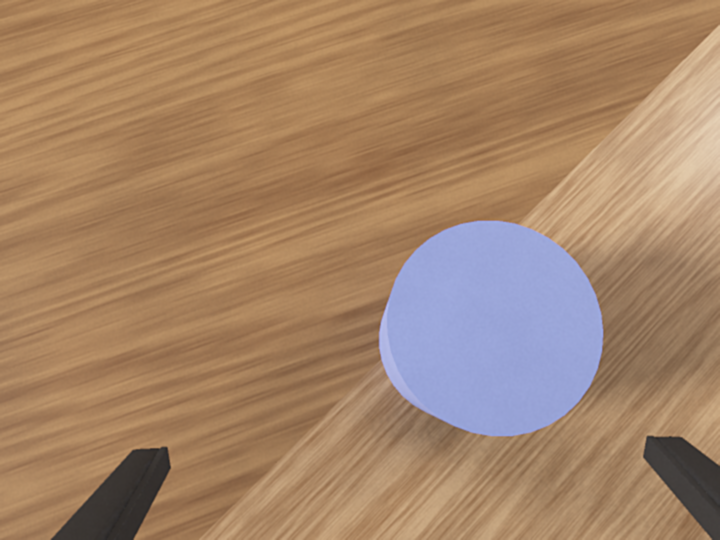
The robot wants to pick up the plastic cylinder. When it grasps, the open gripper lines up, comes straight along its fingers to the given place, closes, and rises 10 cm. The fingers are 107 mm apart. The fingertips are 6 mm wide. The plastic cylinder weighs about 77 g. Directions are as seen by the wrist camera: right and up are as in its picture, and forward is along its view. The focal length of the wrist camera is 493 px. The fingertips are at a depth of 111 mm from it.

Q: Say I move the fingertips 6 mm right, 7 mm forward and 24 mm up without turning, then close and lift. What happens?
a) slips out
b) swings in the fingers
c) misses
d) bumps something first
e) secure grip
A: e
